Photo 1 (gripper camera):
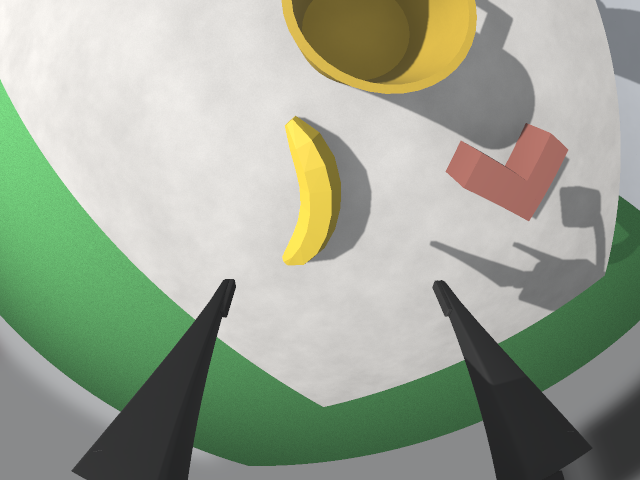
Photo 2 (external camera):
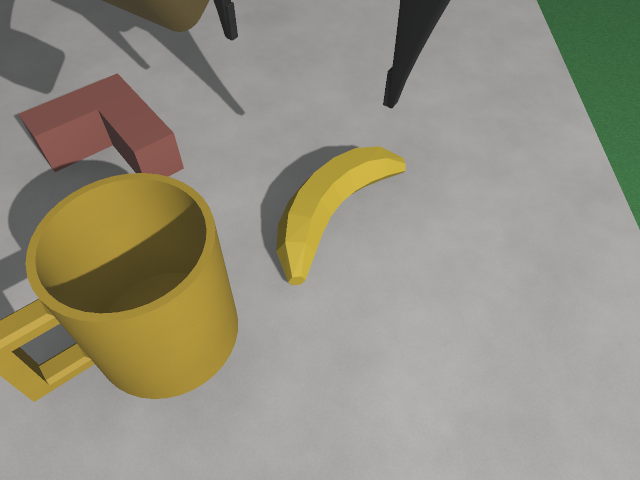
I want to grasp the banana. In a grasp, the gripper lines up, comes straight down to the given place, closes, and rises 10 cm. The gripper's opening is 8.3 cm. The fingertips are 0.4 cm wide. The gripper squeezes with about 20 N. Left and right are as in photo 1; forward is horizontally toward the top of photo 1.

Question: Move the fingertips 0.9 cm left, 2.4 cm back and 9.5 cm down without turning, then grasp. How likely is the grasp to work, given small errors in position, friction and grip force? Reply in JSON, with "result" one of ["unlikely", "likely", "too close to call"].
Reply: {"result": "likely"}
